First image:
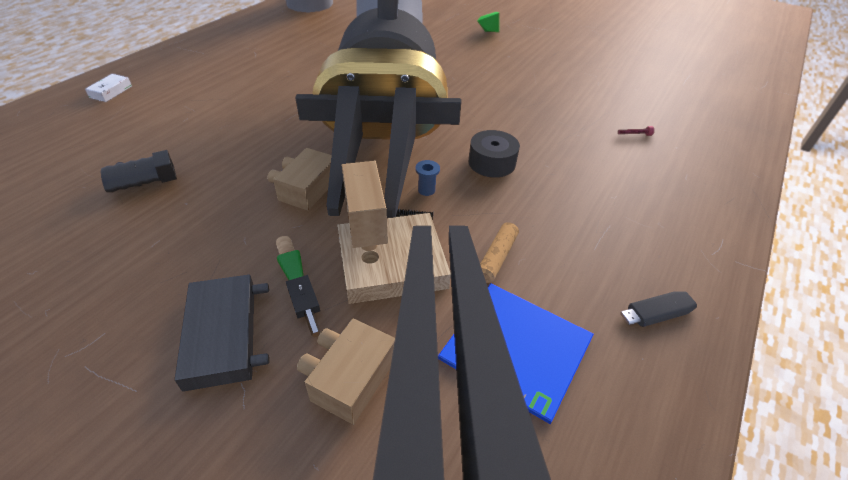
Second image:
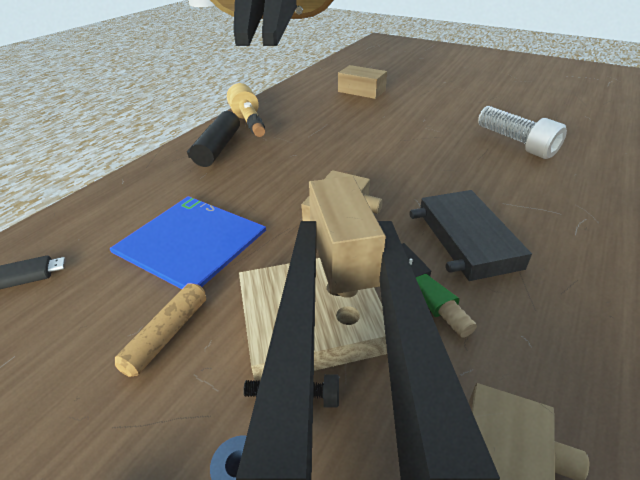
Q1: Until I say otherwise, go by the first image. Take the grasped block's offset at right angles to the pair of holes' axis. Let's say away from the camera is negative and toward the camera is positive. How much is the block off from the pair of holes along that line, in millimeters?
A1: +2.9 mm

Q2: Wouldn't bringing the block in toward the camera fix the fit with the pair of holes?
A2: No

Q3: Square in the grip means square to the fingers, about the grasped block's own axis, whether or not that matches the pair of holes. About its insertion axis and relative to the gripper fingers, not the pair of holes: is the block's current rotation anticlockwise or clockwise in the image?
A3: anticlockwise

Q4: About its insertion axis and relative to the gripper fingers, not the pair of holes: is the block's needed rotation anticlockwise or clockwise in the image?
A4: clockwise

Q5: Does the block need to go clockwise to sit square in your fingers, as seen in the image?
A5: Yes
